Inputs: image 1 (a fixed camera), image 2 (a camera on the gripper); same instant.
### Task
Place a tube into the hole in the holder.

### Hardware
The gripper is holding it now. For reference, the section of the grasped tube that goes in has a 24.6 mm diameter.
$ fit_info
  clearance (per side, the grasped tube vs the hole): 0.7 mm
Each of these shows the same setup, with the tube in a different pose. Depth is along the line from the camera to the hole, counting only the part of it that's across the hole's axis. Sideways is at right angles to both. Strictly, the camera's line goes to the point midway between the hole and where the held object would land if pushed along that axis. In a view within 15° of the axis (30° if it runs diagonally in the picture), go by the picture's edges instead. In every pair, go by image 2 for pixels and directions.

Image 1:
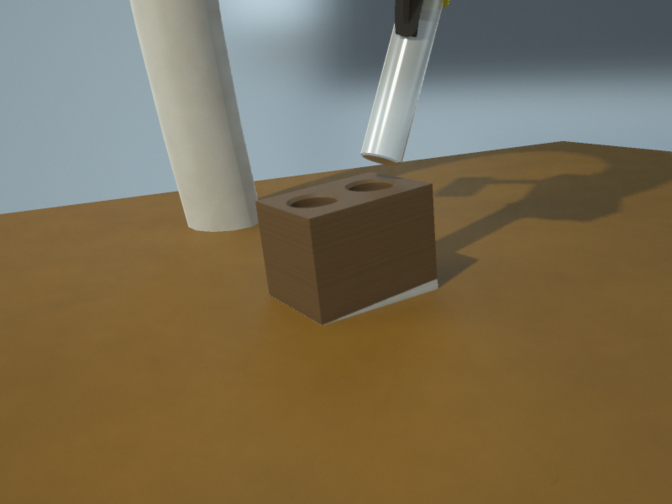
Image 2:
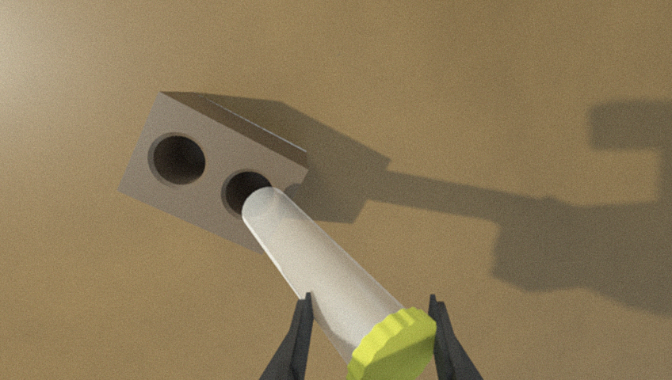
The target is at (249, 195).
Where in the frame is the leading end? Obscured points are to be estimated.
(265, 208)
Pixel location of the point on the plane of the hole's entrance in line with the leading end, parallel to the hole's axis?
(267, 201)

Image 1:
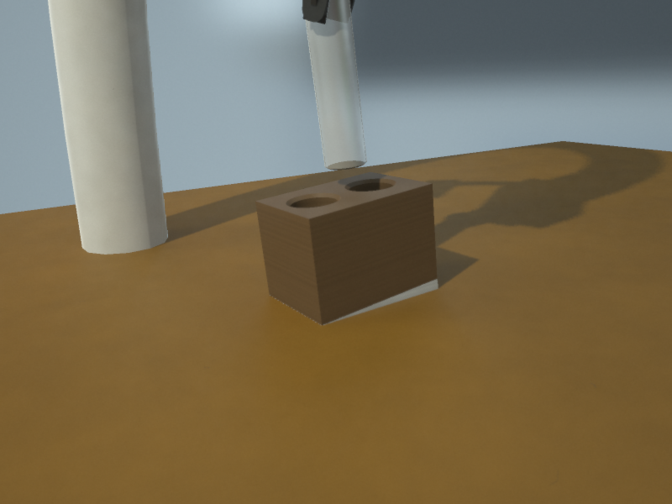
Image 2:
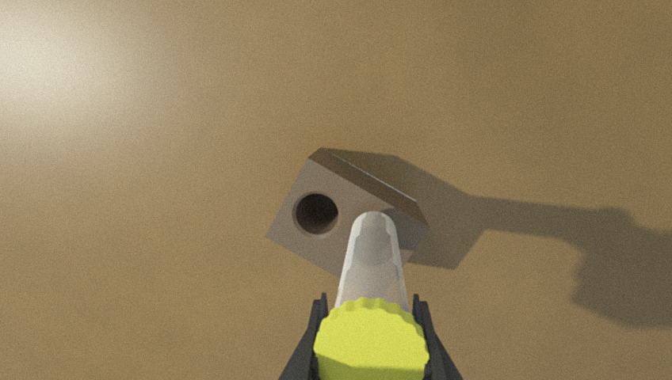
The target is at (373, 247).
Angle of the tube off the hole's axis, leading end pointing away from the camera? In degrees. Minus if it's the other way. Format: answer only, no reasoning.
1
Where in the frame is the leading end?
(373, 231)
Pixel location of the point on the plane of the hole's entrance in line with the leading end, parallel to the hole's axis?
(373, 225)
